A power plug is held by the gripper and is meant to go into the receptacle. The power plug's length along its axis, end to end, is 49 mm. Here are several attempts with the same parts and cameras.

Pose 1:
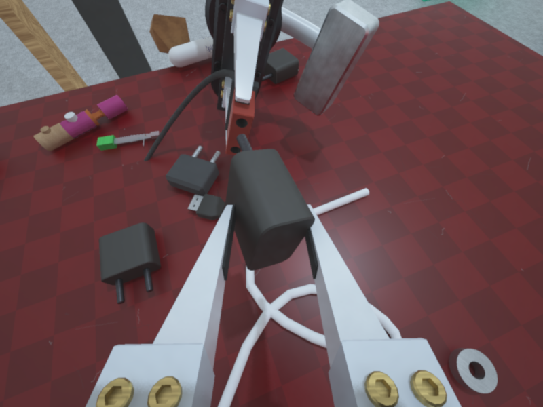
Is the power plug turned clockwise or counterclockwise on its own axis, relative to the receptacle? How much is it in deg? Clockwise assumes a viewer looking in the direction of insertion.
counterclockwise, 0.8°

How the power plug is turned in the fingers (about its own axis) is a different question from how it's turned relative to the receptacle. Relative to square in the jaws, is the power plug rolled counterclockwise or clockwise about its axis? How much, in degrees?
clockwise, 13.1°

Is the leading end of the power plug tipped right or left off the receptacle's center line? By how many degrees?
left, 19.4°
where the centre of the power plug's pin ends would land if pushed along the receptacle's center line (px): (239, 134)
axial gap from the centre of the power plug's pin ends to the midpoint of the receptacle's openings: 1.2 cm

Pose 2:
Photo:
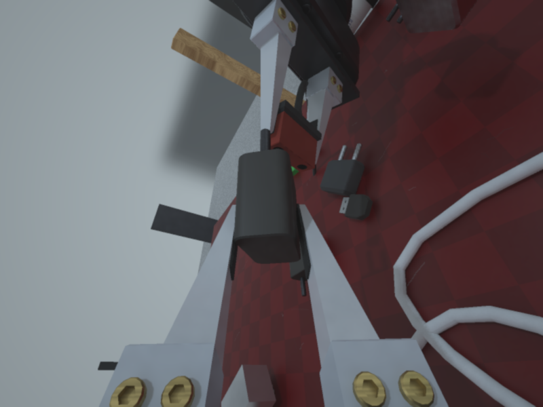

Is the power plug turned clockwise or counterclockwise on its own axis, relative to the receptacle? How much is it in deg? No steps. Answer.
clockwise, 32.8°

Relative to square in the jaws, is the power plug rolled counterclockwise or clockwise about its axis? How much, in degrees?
counterclockwise, 11.7°

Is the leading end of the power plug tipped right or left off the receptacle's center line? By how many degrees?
left, 8.8°
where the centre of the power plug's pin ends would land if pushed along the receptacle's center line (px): (270, 141)
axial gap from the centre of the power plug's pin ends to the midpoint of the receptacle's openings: 0.3 cm

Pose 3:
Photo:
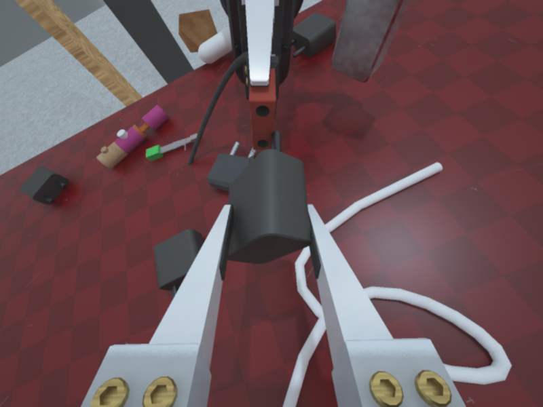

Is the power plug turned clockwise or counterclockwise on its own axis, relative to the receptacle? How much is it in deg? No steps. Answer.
clockwise, 31.8°

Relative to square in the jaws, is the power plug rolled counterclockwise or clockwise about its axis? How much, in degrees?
clockwise, 31.8°

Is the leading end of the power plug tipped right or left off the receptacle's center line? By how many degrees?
left, 0.1°
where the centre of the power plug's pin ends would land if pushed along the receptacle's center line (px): (263, 145)
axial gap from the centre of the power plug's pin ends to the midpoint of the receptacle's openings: 0.1 cm

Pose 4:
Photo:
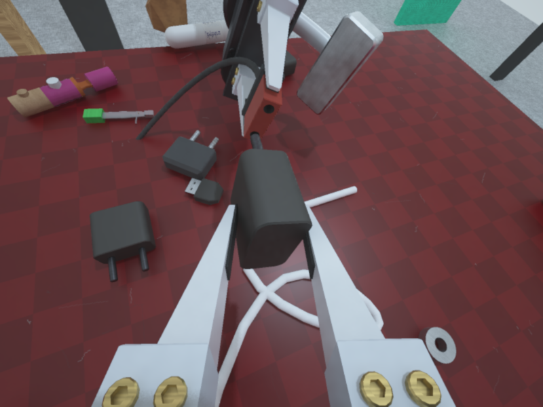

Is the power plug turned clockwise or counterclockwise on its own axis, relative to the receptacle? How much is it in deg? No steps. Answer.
counterclockwise, 8.4°

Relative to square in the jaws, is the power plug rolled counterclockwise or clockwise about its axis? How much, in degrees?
clockwise, 14.6°

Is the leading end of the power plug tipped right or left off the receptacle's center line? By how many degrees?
left, 10.8°
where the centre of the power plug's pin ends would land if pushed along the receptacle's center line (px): (251, 119)
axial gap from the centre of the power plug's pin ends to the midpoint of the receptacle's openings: 2.2 cm

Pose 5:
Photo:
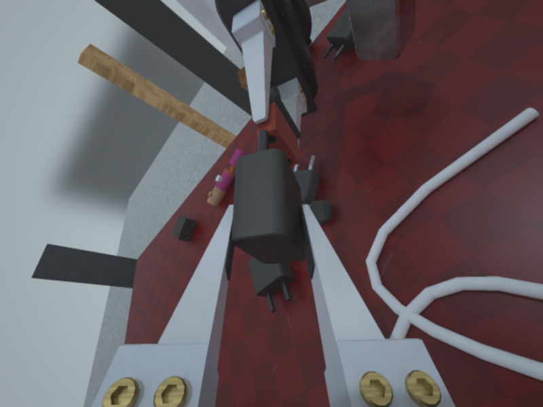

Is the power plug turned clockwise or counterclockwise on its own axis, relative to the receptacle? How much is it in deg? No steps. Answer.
clockwise, 9.1°

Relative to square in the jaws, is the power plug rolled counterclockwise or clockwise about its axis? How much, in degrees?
counterclockwise, 20.0°

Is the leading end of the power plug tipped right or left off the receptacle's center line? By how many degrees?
0.0°
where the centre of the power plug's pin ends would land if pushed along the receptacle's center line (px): (270, 139)
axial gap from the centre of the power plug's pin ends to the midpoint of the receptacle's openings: 0.4 cm

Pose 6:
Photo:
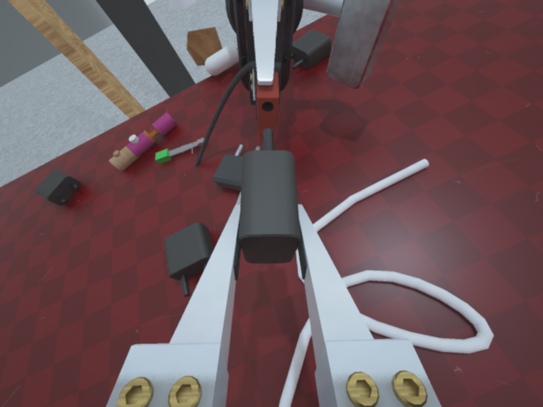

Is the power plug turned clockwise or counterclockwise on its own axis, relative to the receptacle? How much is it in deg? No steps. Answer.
0.0°

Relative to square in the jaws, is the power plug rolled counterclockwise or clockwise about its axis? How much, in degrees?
0.0°

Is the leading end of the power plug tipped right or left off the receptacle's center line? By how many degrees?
0.0°
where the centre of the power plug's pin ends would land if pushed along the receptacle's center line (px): (267, 122)
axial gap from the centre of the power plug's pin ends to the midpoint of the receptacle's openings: 1.5 cm

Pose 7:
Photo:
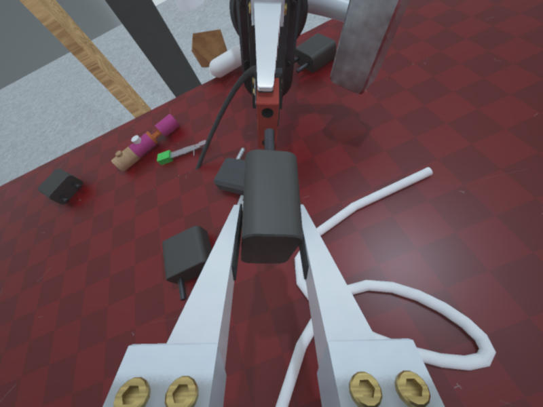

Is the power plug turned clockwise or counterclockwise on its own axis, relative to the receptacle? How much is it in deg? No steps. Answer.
clockwise, 5.9°

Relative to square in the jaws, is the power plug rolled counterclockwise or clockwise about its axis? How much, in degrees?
clockwise, 5.9°

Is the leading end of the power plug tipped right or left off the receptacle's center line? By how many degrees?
left, 1.6°
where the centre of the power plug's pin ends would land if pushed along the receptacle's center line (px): (267, 129)
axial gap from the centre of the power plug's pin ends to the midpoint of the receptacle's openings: 1.1 cm

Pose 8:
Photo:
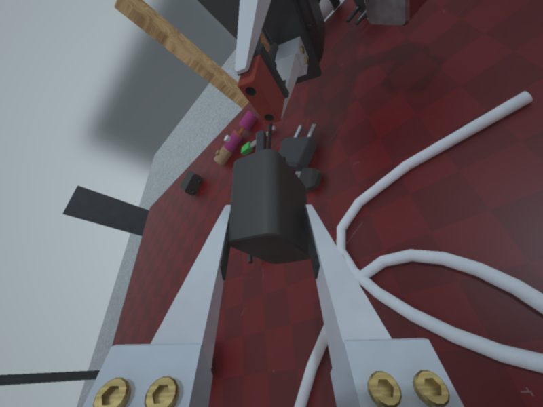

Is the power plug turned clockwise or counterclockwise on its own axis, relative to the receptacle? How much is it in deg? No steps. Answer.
counterclockwise, 0.5°

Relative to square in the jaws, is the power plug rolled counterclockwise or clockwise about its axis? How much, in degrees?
counterclockwise, 29.7°

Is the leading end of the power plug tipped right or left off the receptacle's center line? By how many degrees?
left, 8.5°
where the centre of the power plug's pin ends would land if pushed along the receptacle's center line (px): (280, 99)
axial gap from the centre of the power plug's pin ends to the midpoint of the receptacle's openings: 2.8 cm
